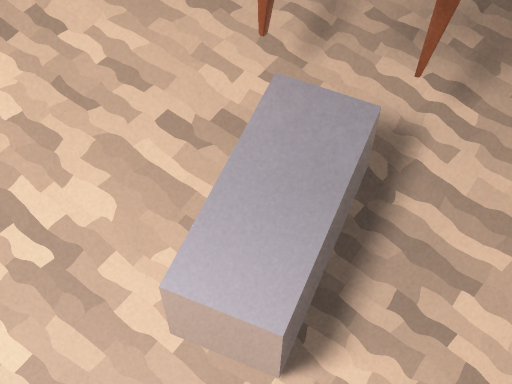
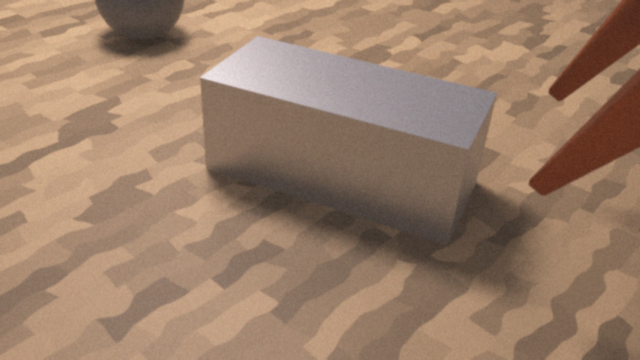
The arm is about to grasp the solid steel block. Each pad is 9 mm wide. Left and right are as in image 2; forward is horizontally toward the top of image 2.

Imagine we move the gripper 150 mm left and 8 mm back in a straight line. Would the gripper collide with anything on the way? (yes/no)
yes
